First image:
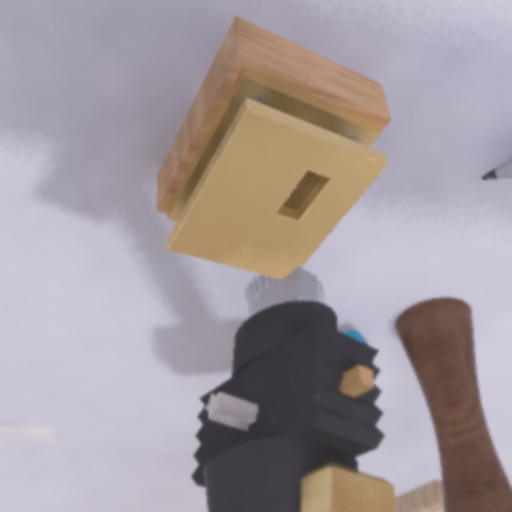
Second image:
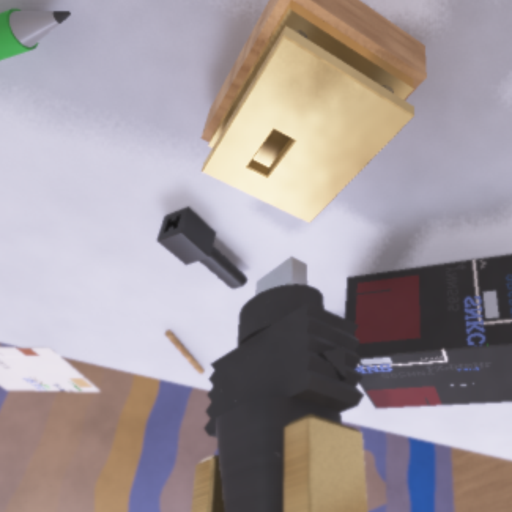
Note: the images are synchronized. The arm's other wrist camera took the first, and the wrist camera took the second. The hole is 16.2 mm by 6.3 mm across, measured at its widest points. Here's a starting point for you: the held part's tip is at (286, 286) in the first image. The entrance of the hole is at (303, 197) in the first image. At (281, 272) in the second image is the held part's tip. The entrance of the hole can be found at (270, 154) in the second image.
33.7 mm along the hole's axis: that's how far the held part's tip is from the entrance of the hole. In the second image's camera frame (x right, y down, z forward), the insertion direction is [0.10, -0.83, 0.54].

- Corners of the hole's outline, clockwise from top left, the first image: (308, 172), (330, 180), (298, 221), (277, 214)
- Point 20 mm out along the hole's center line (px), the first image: (311, 259)
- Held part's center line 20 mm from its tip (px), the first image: (283, 369)
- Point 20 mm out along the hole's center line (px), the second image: (260, 207)
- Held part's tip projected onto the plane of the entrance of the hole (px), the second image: (294, 179)
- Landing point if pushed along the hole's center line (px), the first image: (274, 174)
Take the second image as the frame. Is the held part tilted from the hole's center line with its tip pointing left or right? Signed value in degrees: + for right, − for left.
-6
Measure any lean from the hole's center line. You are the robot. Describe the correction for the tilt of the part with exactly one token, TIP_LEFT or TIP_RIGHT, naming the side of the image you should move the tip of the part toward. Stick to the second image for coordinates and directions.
TIP_RIGHT
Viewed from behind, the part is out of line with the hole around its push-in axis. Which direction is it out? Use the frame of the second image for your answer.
Clockwise
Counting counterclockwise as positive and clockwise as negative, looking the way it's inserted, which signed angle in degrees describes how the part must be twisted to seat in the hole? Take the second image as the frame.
10°
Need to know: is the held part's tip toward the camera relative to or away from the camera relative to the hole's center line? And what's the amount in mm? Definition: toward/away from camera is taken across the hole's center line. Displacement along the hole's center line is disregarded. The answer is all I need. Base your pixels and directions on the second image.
8 mm away
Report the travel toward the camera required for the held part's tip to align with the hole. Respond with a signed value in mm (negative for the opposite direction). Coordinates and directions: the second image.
8
